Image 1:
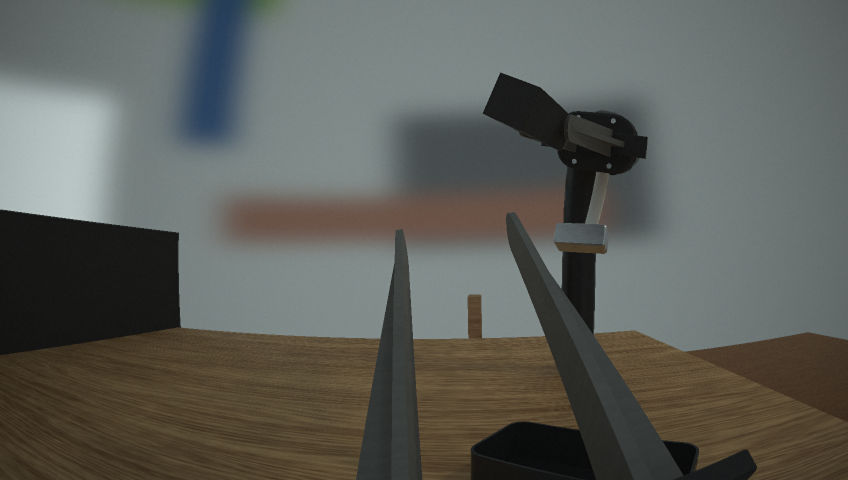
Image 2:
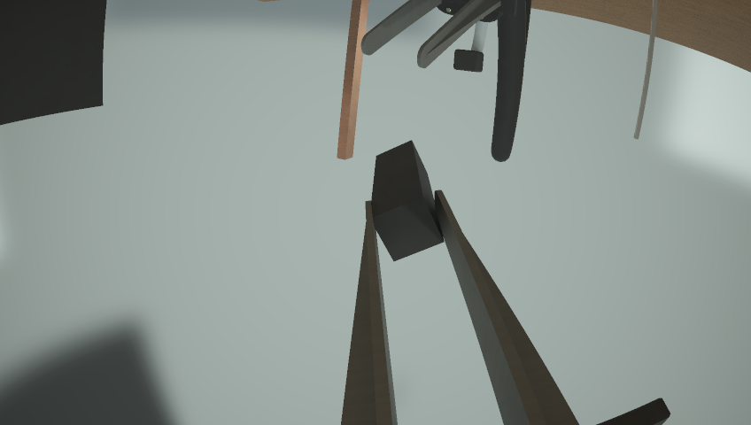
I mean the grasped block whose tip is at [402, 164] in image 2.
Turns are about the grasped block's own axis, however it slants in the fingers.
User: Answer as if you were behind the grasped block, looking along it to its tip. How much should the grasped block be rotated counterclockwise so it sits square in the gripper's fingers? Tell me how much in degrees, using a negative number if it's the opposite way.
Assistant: -18

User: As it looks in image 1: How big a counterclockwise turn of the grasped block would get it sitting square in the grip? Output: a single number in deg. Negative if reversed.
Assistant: 18

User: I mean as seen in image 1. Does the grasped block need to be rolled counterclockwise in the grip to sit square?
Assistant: yes
